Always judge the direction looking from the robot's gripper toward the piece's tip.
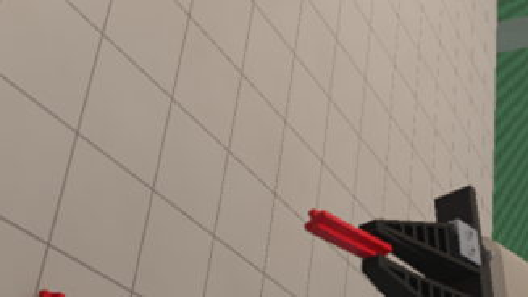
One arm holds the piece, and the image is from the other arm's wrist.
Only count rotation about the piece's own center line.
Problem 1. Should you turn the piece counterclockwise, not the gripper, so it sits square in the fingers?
yes
